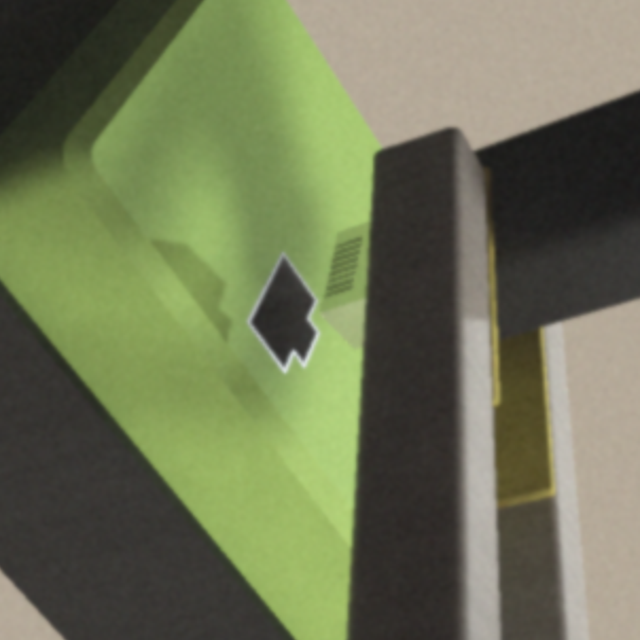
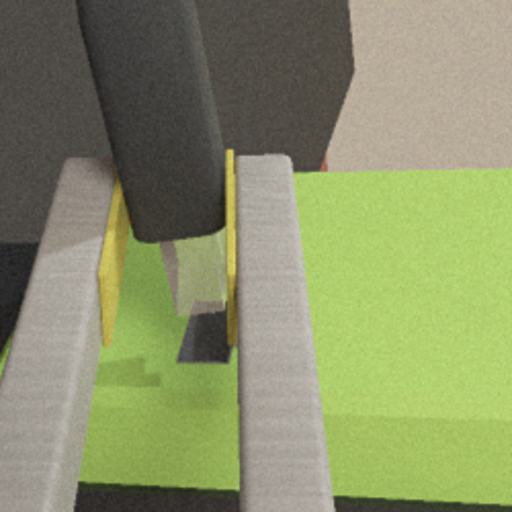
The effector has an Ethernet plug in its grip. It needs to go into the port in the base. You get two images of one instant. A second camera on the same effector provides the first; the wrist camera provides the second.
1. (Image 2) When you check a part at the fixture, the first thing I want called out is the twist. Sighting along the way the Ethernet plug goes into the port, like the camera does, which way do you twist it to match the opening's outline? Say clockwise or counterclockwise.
clockwise
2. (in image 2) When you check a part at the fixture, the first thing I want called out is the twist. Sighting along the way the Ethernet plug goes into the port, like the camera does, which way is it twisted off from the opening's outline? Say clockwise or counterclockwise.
counterclockwise
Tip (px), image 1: [344, 290]
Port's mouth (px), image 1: [283, 311]
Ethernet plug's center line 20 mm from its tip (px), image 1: [503, 238]
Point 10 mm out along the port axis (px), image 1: [357, 286]
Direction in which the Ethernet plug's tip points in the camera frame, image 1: [-0.84, 0.31, 0.45]
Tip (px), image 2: [201, 286]
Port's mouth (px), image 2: [211, 331]
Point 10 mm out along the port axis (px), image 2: [199, 277]
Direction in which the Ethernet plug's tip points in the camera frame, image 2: [0.17, 0.86, 0.48]
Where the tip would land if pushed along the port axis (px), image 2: [211, 330]
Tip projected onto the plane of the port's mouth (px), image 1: [283, 310]
